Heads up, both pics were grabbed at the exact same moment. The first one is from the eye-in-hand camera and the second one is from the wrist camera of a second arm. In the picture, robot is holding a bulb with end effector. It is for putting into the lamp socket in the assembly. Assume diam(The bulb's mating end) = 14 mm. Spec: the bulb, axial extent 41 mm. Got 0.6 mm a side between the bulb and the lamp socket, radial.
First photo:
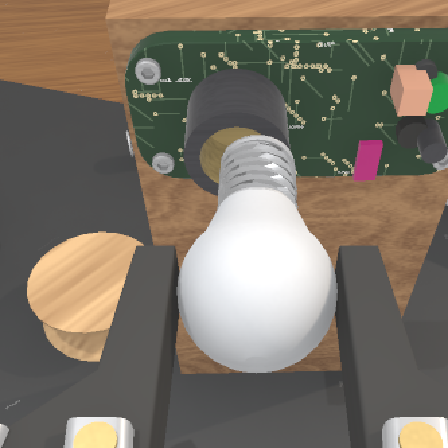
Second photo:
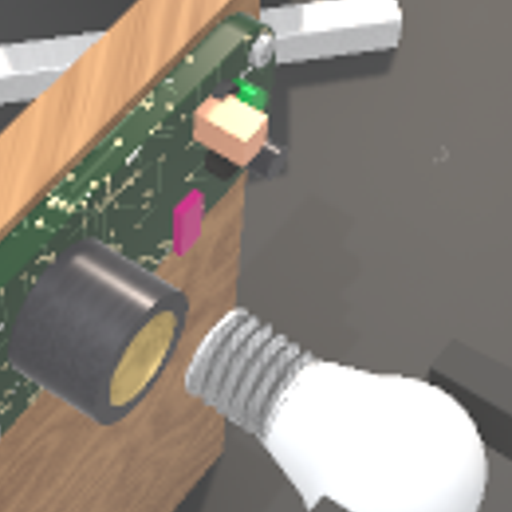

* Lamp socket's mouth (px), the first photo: (237,159)
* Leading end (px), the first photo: (257,163)
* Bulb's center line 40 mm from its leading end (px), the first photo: (256,353)
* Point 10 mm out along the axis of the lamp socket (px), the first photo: (237,192)
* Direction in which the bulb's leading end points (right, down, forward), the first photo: [0.01, -0.83, 0.56]
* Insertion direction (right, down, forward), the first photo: [-0.03, -0.81, 0.59]
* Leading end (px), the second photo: (213,348)
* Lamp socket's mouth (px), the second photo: (142,358)
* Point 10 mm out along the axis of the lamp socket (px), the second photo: (201,395)
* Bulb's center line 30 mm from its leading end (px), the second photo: (396,472)
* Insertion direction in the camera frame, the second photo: [-0.82, -0.50, 0.28]
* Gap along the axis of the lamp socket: 9.1 mm
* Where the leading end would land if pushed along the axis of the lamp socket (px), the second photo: (159,315)
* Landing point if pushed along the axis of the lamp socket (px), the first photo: (256,133)
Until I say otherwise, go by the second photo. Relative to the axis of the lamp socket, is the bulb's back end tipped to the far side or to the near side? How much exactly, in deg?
Far side, 1°
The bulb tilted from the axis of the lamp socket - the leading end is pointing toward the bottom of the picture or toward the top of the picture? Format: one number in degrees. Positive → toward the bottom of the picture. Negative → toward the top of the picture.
-2
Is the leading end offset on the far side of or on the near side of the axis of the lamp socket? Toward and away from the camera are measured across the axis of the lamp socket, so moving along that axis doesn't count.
Near side
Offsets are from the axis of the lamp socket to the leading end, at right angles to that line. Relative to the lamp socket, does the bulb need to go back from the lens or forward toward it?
Back from the lens, 3.6 mm.
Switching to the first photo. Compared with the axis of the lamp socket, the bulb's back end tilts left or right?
Left
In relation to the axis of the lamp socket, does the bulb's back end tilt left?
Yes
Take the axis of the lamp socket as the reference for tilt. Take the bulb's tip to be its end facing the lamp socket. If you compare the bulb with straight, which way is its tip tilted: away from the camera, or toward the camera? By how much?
Toward the camera, 2 degrees
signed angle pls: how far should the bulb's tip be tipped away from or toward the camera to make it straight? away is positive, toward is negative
+2°
